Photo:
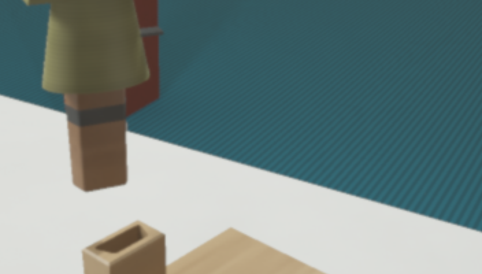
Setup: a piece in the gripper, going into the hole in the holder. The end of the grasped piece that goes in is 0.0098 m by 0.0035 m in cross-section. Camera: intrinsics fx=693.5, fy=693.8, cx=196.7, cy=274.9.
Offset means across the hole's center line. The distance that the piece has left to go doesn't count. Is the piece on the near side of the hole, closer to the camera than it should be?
No
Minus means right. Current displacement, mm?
3 mm
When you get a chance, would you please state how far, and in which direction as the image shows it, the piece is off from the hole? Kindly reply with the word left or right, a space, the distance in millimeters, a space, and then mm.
left 3 mm
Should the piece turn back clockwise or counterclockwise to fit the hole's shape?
counterclockwise
